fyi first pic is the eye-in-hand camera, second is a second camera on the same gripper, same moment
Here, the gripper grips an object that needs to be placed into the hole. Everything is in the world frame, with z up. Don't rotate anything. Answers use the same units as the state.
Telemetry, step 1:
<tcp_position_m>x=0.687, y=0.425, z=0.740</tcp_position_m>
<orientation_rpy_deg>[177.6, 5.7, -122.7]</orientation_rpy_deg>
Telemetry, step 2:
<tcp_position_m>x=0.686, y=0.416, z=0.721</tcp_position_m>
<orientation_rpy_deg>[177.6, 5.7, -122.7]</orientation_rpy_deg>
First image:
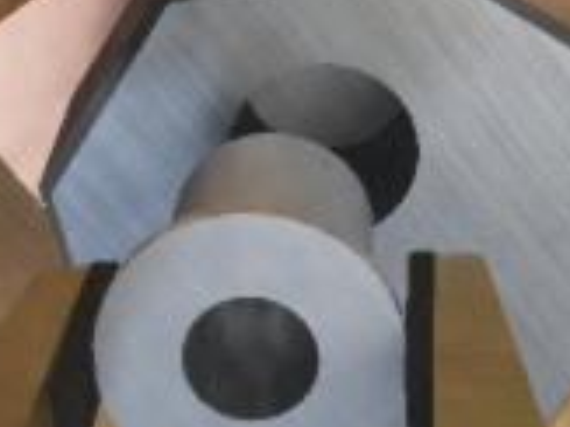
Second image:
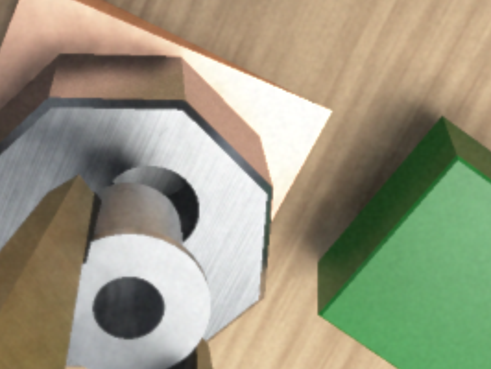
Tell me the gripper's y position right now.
0.416
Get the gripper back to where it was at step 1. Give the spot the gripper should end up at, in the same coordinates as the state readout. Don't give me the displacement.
x=0.687, y=0.425, z=0.740
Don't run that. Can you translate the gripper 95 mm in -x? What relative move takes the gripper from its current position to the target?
x=-0.095, y=0.000, z=0.000
